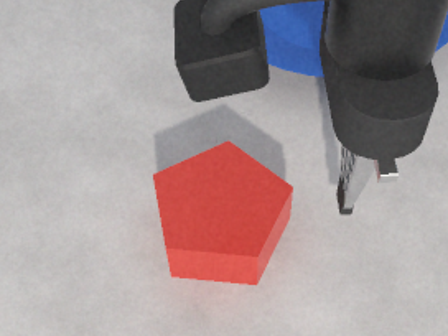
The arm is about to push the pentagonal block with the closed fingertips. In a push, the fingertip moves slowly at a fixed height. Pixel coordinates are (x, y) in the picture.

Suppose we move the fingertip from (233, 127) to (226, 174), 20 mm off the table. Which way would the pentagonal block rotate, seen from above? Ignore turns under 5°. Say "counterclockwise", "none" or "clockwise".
none

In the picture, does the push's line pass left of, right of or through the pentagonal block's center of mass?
Through it

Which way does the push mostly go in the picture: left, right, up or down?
down
